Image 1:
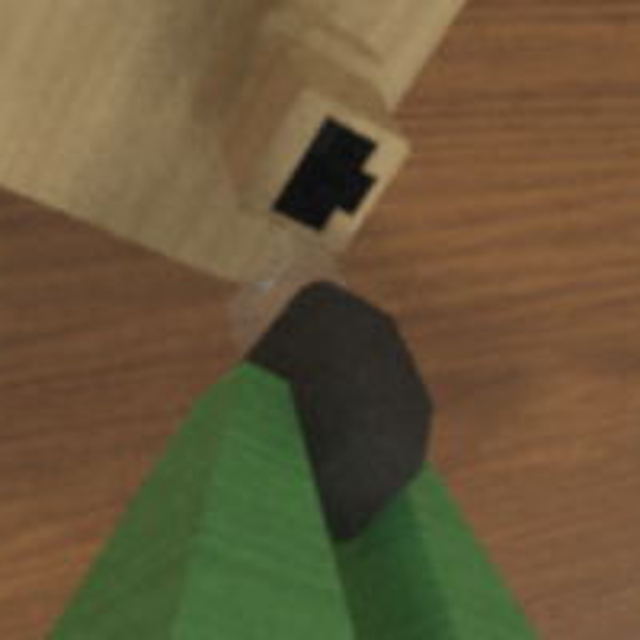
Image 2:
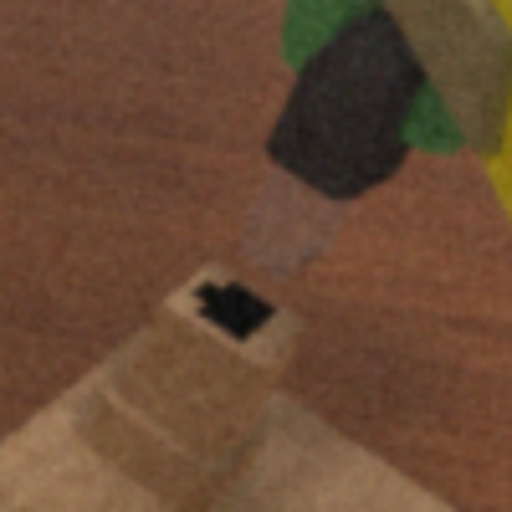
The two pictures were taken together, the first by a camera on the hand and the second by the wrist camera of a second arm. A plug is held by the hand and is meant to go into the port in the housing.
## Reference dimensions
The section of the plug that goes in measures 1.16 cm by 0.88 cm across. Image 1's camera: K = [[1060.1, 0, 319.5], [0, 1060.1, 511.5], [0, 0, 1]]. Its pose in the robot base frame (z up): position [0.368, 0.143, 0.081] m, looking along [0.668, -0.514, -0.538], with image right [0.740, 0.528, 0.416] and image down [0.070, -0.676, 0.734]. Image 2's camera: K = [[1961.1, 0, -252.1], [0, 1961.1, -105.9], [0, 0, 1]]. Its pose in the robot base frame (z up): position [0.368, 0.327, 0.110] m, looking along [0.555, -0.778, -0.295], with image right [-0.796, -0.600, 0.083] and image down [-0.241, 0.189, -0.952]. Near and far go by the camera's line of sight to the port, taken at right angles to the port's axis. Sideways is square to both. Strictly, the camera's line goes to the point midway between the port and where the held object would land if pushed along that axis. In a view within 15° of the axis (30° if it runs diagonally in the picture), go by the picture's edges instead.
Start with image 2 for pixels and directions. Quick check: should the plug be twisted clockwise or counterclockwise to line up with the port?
counterclockwise
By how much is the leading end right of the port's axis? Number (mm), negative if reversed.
1.9
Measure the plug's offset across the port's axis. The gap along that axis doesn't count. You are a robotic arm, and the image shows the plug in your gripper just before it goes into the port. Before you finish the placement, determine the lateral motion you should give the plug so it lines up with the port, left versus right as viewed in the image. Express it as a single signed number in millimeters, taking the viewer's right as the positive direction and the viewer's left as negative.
-1.9 mm
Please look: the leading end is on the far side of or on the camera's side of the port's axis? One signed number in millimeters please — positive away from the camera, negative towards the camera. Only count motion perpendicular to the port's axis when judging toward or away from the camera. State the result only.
11.4
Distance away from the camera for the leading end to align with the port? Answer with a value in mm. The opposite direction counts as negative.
-11.4
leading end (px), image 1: (279, 280)
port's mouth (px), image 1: (323, 176)
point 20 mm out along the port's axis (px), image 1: (369, 276)
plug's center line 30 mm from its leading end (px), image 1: (340, 456)
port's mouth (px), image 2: (237, 311)
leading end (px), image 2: (282, 256)
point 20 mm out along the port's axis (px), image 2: (301, 184)
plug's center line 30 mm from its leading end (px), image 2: (379, 65)
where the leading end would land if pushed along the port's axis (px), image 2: (271, 278)
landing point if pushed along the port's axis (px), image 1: (272, 262)
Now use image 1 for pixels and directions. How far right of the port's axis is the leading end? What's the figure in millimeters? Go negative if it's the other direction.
-8.8
